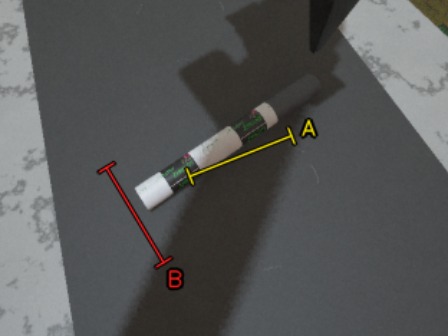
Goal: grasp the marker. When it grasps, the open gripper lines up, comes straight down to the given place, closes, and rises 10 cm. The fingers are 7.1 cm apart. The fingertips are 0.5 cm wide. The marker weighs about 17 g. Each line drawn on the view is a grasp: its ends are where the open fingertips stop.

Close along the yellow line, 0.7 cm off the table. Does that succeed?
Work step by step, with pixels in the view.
Open fingertips: [189, 176] and [291, 135]
Way in: a finger hits the marker at [184, 170].
Answer: No.
